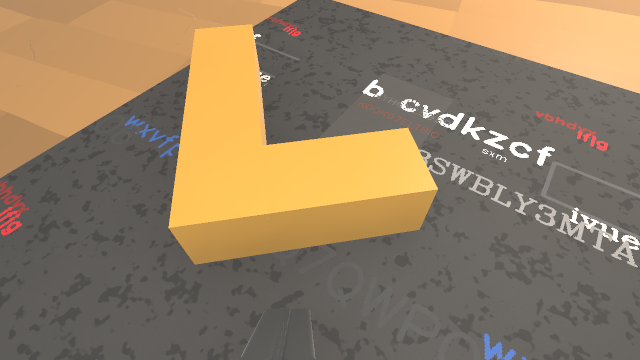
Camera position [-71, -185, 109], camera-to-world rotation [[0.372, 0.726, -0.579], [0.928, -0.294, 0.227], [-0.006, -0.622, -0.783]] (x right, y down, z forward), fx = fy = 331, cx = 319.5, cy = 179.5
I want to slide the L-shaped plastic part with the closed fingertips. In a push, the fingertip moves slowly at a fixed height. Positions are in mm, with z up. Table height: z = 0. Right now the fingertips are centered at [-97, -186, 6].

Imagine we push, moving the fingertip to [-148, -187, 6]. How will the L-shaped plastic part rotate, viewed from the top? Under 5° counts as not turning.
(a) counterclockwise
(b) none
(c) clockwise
c
